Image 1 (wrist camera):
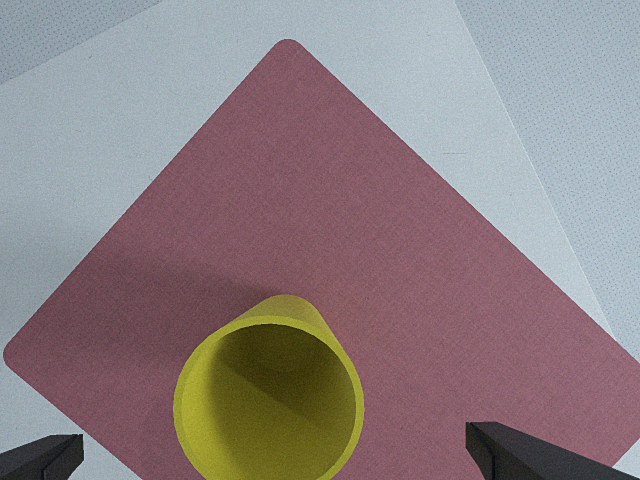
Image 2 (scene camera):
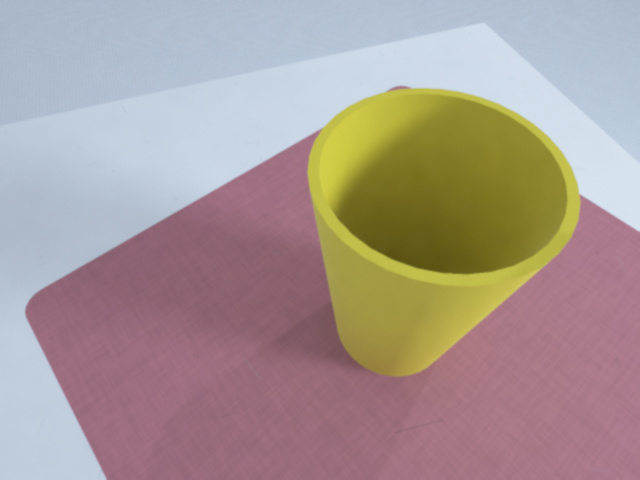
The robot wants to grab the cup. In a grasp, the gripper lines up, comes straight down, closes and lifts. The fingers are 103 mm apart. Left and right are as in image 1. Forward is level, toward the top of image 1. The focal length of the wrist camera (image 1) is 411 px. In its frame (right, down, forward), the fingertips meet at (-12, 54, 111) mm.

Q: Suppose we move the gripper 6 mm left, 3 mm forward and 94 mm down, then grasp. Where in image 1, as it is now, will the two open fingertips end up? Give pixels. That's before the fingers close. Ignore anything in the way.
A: (175, 334) and (382, 329)

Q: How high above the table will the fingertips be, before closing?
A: 80 mm

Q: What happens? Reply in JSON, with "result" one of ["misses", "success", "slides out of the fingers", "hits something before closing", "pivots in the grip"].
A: {"result": "success"}

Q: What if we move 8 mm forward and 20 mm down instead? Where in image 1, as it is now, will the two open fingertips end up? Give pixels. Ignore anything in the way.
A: (118, 386) and (441, 377)

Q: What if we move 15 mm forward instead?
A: (82, 392) and (466, 381)

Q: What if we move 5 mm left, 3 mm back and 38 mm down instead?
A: (127, 396) and (412, 388)

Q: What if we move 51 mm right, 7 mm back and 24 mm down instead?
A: (281, 424) and (587, 415)

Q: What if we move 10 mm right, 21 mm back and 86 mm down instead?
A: (205, 388) and (418, 382)

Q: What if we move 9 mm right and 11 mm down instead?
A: (134, 425) and (481, 414)
